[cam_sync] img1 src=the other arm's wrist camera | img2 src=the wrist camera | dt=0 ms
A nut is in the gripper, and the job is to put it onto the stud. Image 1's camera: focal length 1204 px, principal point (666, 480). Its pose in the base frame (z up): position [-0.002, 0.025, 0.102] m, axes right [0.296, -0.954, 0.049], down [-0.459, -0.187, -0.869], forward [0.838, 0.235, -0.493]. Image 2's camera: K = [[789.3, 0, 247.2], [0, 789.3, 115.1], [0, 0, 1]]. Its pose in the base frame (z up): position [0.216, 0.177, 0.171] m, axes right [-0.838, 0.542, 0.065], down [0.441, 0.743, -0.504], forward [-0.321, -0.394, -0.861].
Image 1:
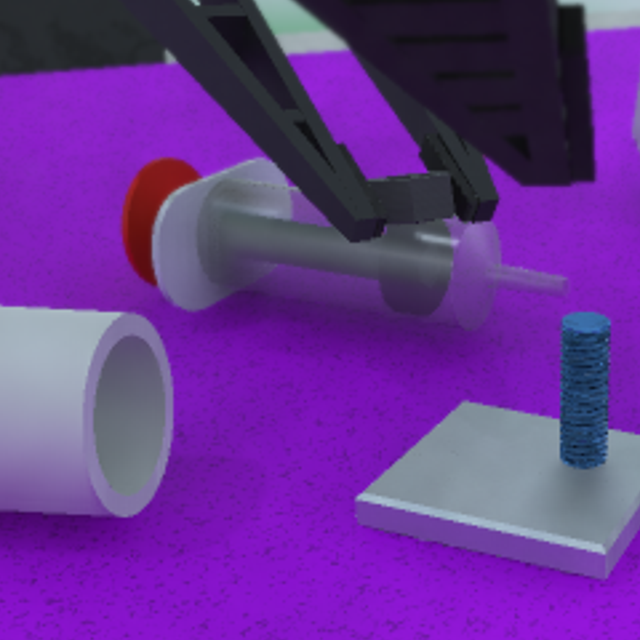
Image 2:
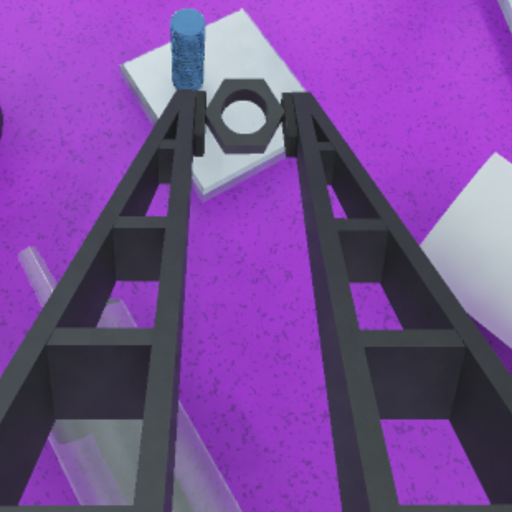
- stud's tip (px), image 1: (585, 320)
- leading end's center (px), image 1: (415, 219)
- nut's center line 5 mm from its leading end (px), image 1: (410, 188)
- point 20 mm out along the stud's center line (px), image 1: (587, 193)
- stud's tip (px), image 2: (188, 21)
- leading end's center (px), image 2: (243, 122)
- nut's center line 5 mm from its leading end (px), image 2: (244, 114)
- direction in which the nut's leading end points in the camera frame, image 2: [-0.04, 0.29, 0.96]
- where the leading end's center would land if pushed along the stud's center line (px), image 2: (240, 145)
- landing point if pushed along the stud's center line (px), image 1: (418, 276)

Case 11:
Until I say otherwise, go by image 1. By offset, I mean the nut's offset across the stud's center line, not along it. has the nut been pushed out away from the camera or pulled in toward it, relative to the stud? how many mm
pushed out away from the camera, 19.5 mm

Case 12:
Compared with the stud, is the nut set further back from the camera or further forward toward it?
Further back

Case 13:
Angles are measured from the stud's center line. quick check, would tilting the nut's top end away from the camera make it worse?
yes

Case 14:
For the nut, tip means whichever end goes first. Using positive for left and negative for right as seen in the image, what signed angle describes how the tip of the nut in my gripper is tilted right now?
-6.0°

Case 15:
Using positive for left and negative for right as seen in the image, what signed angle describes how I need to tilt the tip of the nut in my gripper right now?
6.0°

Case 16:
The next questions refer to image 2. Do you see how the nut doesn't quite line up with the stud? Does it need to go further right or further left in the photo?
It needs to go further left.

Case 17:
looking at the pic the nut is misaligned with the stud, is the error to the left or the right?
to the right
